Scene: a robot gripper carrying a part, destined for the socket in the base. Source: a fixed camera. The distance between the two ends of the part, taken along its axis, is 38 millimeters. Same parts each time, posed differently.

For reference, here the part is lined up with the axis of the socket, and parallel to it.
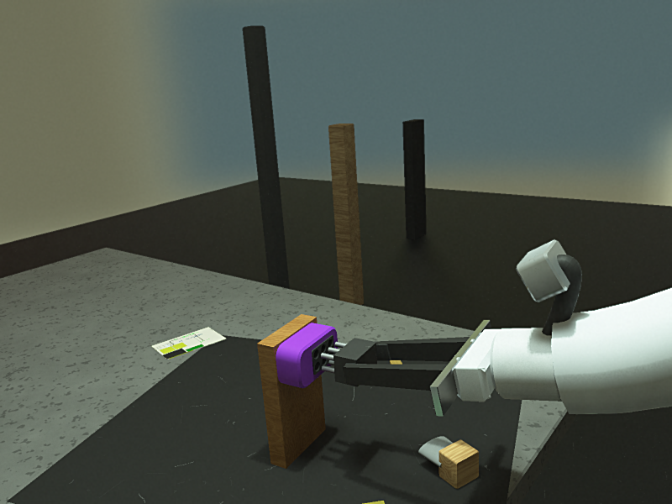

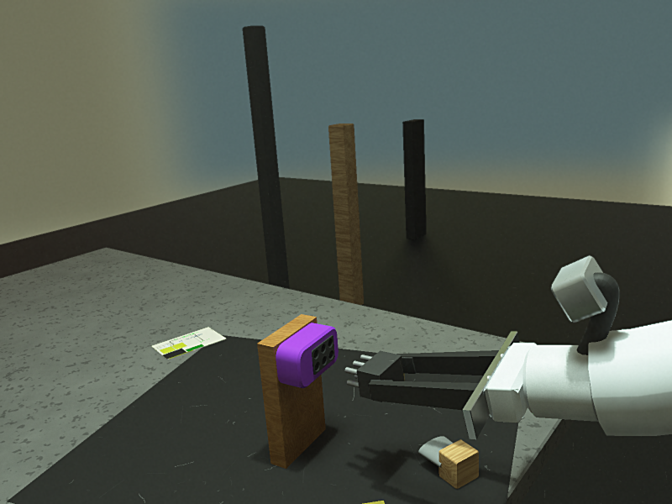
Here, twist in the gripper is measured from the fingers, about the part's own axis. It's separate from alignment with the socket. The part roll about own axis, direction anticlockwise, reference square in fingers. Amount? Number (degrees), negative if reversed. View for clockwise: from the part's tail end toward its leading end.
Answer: 0

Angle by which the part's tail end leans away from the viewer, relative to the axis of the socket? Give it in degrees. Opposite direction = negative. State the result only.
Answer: -6

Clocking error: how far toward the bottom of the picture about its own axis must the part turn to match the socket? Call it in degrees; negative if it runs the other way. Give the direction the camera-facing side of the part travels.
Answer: -3

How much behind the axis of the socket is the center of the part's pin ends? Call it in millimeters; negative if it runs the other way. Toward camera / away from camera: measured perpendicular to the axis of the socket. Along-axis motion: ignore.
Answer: 7

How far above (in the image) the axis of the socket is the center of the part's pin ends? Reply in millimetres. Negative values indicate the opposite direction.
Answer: -7
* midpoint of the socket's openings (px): (324, 354)
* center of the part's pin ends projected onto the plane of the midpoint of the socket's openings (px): (326, 363)

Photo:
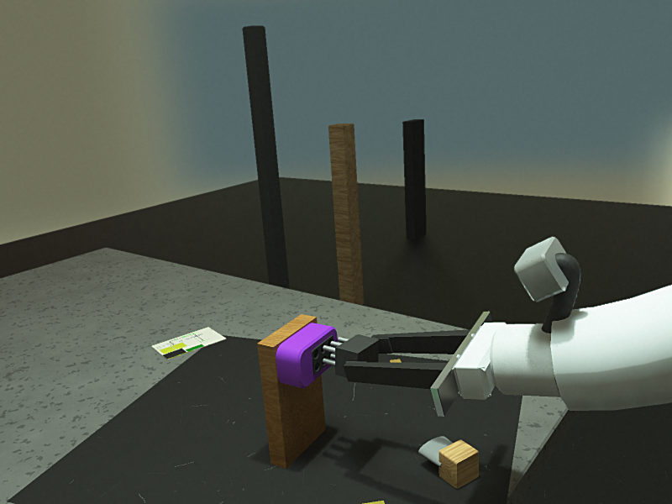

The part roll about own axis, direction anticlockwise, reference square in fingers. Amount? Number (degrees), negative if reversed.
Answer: -10

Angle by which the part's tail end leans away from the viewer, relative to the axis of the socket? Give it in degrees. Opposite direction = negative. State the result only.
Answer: -1

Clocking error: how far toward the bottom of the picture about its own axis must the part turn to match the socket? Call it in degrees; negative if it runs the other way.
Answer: 5

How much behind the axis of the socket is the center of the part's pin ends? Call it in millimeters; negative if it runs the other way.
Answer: 2

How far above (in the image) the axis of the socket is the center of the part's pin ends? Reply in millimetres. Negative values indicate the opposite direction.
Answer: 6
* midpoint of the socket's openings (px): (324, 354)
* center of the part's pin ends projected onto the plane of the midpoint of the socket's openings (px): (326, 348)

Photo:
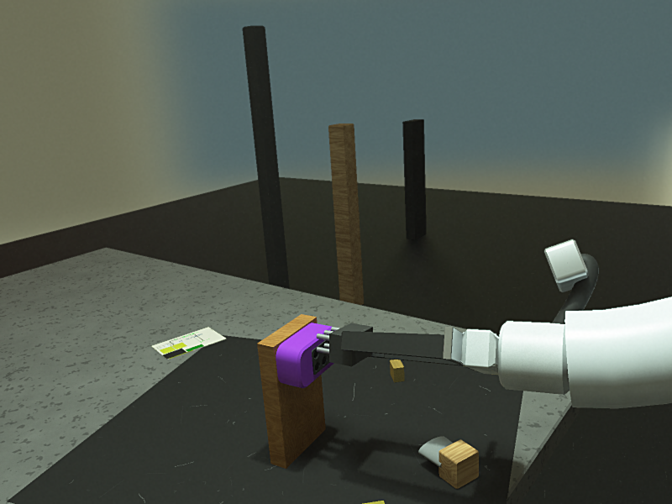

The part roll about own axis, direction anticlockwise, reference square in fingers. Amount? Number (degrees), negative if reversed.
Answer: 23

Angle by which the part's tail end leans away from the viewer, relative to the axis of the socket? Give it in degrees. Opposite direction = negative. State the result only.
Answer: -1

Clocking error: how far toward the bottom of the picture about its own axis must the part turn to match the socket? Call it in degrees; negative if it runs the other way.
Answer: 9

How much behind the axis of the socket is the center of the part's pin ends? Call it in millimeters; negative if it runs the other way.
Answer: -9

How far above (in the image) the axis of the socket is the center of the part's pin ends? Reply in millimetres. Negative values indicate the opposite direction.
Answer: 14
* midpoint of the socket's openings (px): (324, 354)
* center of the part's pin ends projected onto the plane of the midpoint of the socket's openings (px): (322, 338)

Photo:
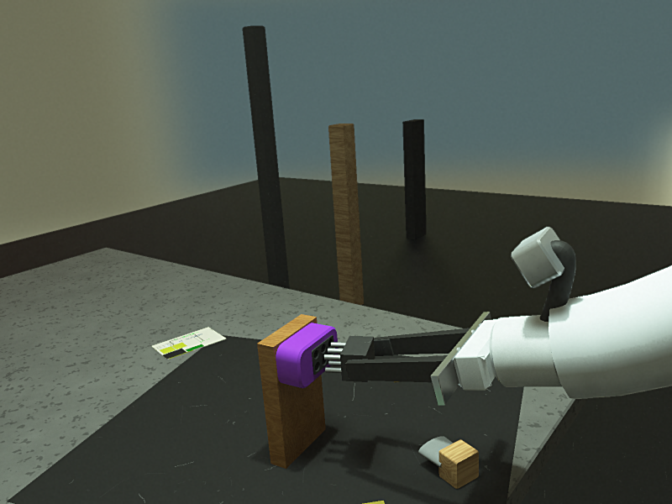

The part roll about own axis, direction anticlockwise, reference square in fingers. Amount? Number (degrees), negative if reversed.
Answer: 0

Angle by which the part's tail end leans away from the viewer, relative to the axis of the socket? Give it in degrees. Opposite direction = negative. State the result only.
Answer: 14

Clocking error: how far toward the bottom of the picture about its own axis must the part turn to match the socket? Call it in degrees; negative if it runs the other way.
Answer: 0

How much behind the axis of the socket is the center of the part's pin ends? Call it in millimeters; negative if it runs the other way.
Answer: -2

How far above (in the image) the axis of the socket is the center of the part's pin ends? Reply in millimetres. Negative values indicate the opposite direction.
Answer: -1
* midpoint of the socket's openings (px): (324, 354)
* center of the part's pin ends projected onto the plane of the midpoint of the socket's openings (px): (322, 355)

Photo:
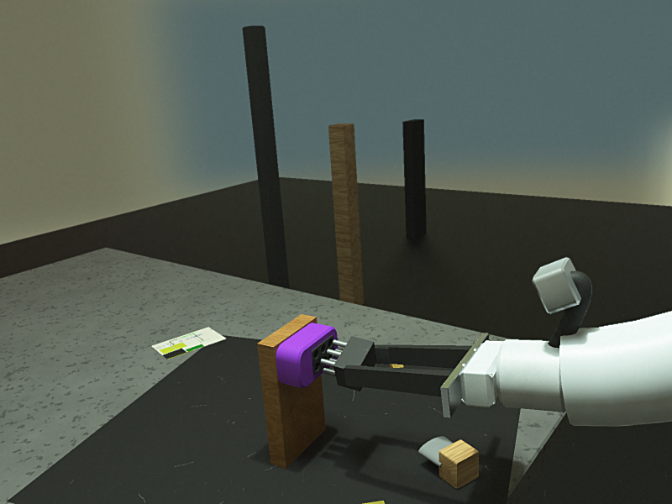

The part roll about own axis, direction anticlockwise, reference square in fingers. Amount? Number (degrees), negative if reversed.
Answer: 25

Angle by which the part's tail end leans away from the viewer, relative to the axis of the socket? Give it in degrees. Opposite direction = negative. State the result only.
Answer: 5

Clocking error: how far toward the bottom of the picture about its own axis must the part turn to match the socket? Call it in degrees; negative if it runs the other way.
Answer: -20

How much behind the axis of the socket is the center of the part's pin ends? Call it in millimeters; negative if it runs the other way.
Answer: 3

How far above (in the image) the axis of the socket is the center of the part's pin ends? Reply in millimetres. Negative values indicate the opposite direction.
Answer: 0
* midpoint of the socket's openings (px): (324, 354)
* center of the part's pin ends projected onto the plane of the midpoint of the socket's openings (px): (325, 355)

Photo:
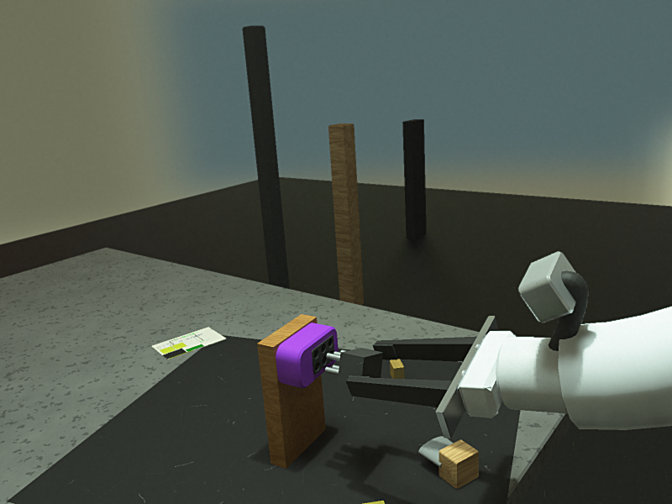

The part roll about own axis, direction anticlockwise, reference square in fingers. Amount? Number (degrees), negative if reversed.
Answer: -29

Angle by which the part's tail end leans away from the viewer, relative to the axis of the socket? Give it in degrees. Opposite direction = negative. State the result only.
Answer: 0

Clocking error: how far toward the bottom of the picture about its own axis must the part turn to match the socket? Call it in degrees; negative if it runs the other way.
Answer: 19

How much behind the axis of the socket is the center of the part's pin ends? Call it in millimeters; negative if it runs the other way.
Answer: -4

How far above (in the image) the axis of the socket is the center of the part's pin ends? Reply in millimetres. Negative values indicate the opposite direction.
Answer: -3
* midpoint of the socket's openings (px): (324, 354)
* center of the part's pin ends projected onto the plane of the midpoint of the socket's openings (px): (321, 358)

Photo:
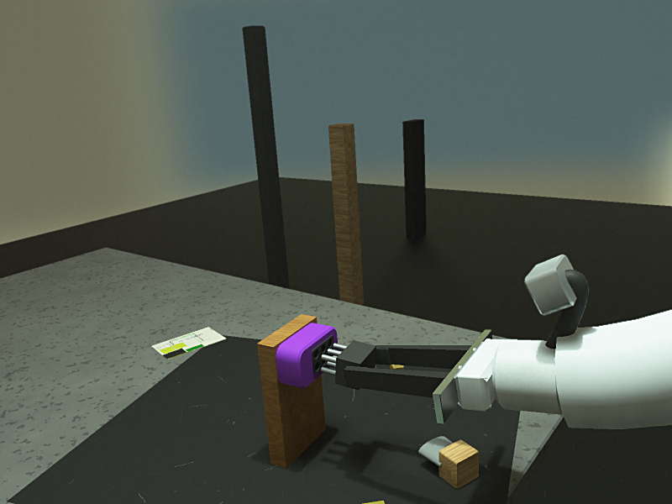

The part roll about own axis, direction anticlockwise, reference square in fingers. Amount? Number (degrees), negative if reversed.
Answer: 0

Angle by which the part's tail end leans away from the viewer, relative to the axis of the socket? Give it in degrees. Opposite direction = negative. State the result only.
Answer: 8

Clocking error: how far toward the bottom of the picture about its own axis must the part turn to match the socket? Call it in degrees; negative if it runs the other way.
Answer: 2

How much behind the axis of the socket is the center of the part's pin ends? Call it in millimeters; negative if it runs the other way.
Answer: -2

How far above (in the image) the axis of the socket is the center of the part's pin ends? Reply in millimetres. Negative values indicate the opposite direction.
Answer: -1
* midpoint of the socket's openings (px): (324, 354)
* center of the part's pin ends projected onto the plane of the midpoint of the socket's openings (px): (322, 356)
